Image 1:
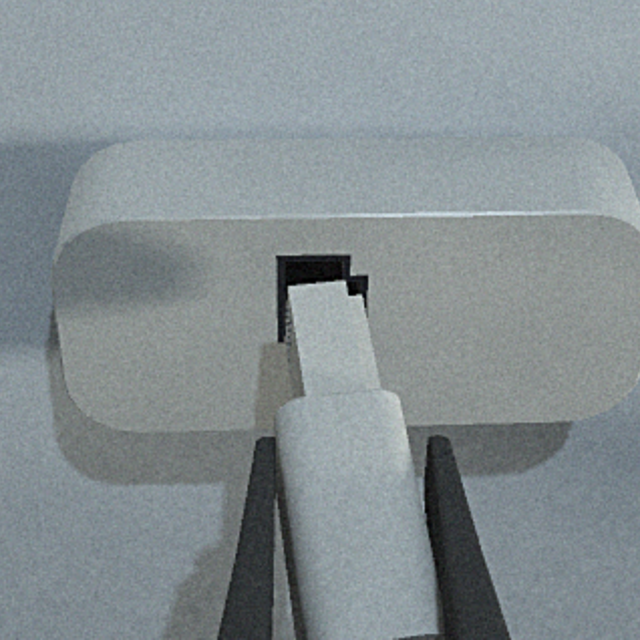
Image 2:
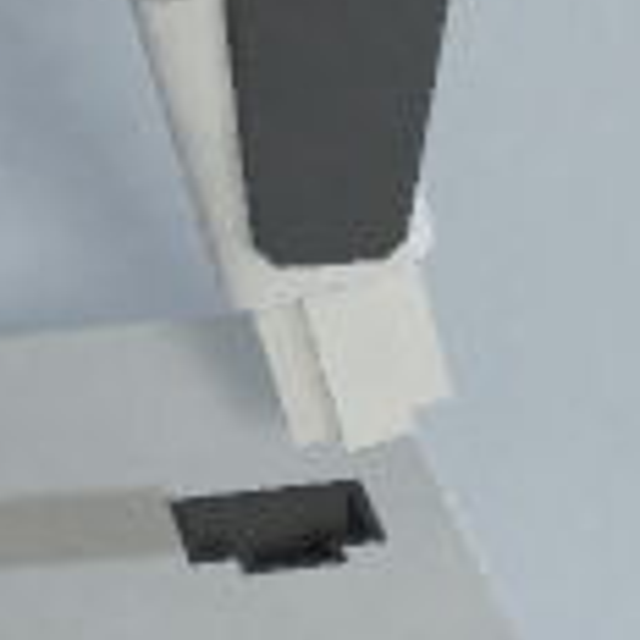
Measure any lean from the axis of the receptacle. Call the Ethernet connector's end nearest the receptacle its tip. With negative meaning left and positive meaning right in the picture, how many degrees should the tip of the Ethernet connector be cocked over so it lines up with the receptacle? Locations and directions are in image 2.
-13°

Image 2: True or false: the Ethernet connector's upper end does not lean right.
true

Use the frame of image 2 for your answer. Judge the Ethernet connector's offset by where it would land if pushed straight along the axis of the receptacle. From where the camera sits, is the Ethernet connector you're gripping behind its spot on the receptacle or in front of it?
Behind

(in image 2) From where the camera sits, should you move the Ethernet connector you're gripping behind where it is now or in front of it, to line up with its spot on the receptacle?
In front

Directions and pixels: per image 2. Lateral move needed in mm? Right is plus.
-6 mm

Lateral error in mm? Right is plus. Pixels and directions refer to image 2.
6 mm

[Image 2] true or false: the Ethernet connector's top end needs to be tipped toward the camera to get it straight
false

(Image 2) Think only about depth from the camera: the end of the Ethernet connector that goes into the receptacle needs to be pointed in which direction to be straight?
Toward the camera

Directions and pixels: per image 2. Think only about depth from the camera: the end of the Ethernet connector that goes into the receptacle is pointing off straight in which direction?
Away from the camera
